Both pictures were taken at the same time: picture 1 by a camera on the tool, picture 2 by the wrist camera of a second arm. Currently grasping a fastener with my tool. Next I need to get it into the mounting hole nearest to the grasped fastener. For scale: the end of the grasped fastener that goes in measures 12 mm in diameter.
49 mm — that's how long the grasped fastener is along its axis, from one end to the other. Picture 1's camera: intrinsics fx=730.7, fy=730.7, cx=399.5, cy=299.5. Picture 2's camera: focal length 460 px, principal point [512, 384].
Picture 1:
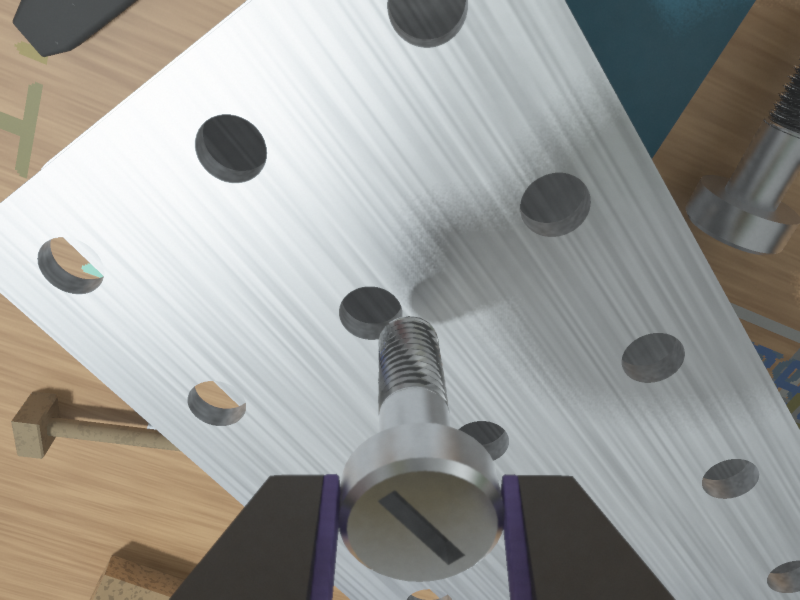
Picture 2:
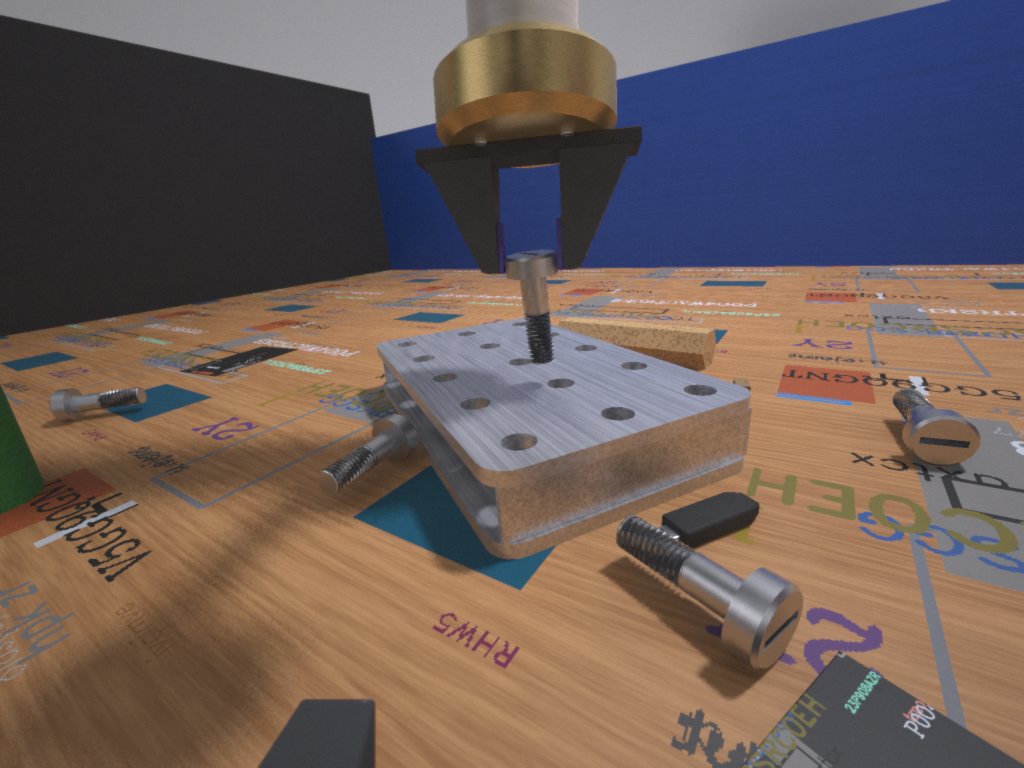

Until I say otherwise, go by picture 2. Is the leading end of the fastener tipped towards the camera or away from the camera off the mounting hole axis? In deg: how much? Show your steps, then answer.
If it were straight, the fastener would be seen about 73° from end-on
It's seen about 69° from end-on
Its tail end leans 73 - 69 = 4° towards the camera, so its leading end points away from the camera
Answer: away, 4°
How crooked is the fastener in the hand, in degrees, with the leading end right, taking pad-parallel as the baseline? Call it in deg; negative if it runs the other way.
+3
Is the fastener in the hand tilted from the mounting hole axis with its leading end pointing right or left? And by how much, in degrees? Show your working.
Leading end at [542, 360]
30 mm back along its center line: [535, 297]
If it were straight, that would be at [538, 296]
The difference has a component of 3.8 px left
At about 2.25 px/mm, that's 3.8 / 2.25 = 1.7 mm
Its tail end leans asin(1.7 / 30) = 3° that way, so its leading end points right
Answer: right, 3°
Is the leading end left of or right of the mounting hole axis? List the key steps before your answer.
Leading end at [542, 360], mounting hole at [560, 383]
Gap along the axis ≈ 11.8 mm
Pushed straight in, it lands at [543, 384]
Its miss has a component of 17.1 px left
Scale that way ≈ 2.1 px/mm
Offset = 17.1 / 2.1 = 8.1 mm
Answer: left
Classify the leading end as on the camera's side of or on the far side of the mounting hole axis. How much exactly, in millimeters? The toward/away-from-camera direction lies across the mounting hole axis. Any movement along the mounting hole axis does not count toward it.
camera's side, 0.5 mm
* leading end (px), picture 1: [408, 341]
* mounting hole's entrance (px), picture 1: [370, 313]
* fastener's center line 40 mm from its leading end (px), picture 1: [419, 482]
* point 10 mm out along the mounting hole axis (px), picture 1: [368, 341]
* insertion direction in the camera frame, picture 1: [0.02, -0.53, 0.85]
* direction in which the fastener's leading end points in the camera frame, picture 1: [-0.03, -0.47, 0.88]
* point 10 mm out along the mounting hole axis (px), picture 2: [559, 363]
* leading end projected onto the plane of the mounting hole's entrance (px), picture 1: [409, 308]
